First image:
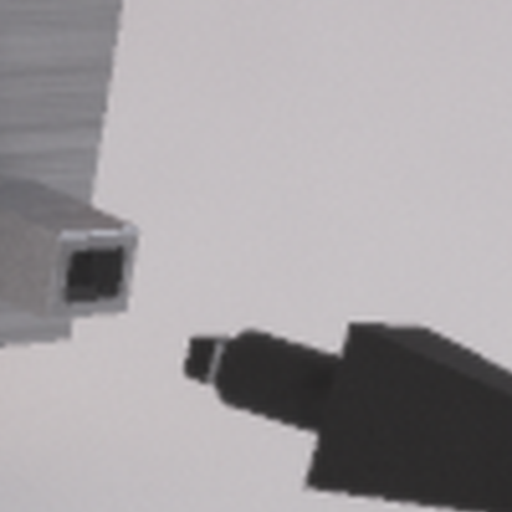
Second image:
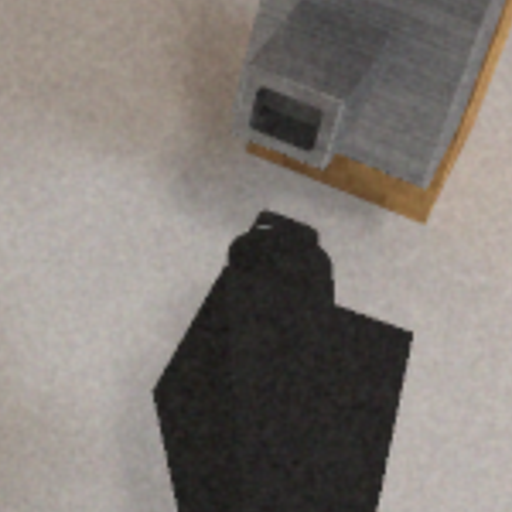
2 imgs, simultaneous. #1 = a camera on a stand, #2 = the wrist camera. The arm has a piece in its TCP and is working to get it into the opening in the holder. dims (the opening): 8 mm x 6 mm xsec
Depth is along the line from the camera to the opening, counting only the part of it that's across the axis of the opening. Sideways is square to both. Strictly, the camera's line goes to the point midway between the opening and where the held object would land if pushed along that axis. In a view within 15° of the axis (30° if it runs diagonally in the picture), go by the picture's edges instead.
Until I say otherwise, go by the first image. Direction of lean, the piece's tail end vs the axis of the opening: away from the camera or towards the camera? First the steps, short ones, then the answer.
Tip at (198, 354)
30 mm back along its center line: (446, 432)
If it were straight, that would be at (387, 442)
The difference has a component of 61.4 px away from the camera
At about 6.43 px/mm, that's 61.4 / 6.43 = 9.5 mm
Its tail end leans asin(9.5 / 30) = 18° that way, so its tip points towards the camera
So: away
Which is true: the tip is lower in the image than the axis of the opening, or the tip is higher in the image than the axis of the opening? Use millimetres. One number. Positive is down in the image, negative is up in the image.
3.1
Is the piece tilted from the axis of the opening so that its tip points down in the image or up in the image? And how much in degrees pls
7 degrees down
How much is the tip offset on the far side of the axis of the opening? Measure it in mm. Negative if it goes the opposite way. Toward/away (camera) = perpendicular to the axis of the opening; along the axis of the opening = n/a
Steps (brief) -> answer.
The first image: tip at (198, 354), opening at (94, 275)
The second image: tip at (280, 230), opening at (285, 119)
Let g be the gap along the axis, d the offset away from the first image's camera, and s the offset downward in the first image
s ≈ 3.1 mm
In the first image it looks 13.7 mm out along the axis: 0.7 g + 0.71 d = 13.7
In the second image it looks 6.5 mm across the axis (right is positive): 0.99 d - 0.11 s = 6.5
Solving: g = 12.6 mm, d = 6.9 mm
So: 6.9
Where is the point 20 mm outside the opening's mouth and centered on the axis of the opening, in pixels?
(215, 330)
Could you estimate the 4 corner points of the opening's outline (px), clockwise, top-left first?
(70, 251), (127, 246), (118, 298), (62, 304)
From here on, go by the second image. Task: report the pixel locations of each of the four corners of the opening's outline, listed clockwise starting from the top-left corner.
(258, 84), (325, 110), (312, 153), (247, 127)
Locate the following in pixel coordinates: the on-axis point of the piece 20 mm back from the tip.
(280, 359)
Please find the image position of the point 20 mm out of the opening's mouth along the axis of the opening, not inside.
(221, 209)
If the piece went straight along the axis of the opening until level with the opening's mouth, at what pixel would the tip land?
(316, 174)
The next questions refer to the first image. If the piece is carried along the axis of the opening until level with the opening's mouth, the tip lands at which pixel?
(123, 319)
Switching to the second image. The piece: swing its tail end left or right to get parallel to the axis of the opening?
left
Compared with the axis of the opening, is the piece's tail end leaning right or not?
yes
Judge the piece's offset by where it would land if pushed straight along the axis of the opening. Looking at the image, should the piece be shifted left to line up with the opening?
Yes
